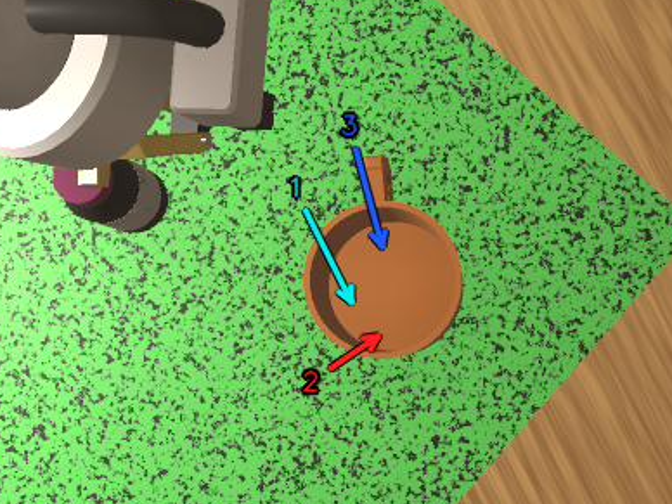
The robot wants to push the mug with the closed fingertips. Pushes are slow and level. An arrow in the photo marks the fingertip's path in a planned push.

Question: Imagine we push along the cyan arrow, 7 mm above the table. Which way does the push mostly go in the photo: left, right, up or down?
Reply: down

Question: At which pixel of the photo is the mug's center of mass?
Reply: (388, 274)

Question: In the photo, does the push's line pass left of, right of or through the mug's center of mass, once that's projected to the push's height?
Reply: Left of it

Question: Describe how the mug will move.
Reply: It slides, and turns counterclockwise by about 35° (seen from above).
